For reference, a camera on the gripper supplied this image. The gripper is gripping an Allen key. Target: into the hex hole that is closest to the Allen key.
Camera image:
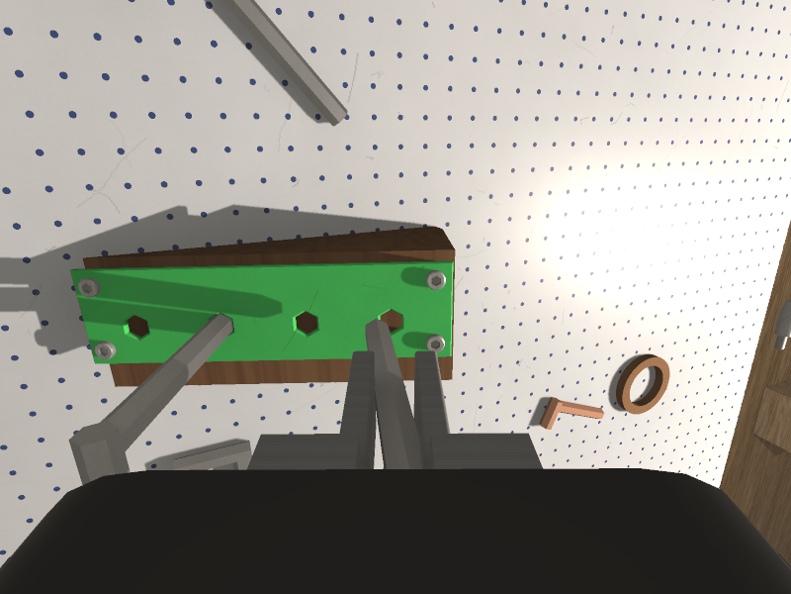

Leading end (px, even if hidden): (376, 329)
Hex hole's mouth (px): (390, 322)
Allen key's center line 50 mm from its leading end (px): (395, 423)
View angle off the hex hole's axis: 22°
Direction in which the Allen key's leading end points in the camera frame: [-0.12, -0.31, 0.94]
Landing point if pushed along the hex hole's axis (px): (377, 320)
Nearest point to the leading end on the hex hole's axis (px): (390, 330)
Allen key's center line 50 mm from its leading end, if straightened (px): (366, 425)

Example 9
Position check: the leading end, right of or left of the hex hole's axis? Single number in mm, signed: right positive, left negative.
-4.5

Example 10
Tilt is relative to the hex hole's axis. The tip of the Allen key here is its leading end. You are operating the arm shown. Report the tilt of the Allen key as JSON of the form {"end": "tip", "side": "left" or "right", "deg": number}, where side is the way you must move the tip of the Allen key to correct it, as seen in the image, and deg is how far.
{"end": "tip", "side": "right", "deg": 7}

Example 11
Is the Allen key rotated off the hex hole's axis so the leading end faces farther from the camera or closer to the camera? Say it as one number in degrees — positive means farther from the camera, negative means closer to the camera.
+1

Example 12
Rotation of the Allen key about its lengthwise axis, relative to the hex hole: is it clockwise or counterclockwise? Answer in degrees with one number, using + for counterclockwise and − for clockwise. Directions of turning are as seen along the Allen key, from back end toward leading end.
-1
